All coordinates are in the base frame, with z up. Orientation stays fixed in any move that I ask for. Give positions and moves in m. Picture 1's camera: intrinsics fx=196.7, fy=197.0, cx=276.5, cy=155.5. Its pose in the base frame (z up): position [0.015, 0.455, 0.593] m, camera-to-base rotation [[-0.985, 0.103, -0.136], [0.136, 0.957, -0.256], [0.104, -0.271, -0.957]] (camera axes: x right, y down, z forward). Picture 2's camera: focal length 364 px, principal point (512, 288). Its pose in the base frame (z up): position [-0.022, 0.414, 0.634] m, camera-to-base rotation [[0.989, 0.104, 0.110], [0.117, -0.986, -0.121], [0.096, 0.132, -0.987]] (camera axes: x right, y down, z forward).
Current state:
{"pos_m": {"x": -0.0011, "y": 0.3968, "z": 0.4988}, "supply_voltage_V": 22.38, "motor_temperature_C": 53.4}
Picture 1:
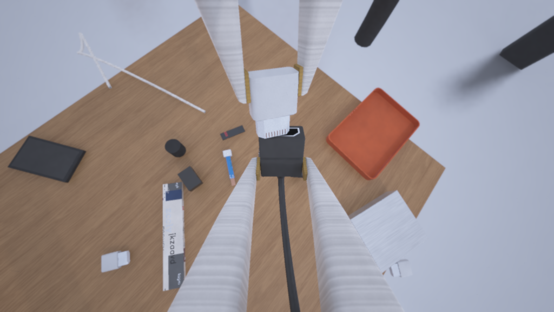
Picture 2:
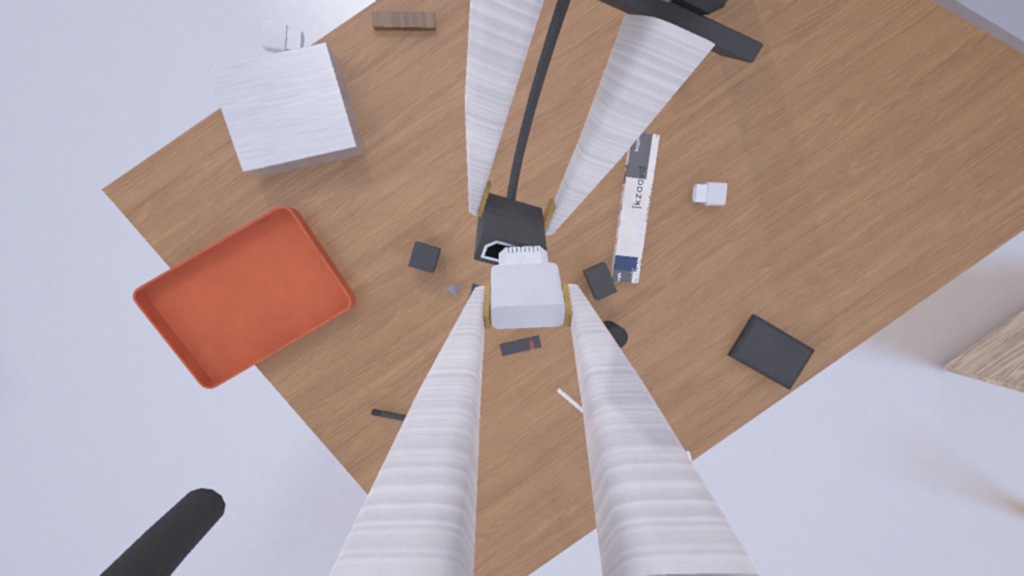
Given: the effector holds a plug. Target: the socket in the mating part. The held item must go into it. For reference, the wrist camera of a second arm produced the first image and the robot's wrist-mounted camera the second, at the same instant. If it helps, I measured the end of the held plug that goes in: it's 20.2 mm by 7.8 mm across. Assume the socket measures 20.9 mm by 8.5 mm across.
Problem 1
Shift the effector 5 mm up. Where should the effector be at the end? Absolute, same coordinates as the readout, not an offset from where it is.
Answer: {"x": -0.0011, "y": 0.3968, "z": 0.5038}
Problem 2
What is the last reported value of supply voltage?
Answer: 22.38 V
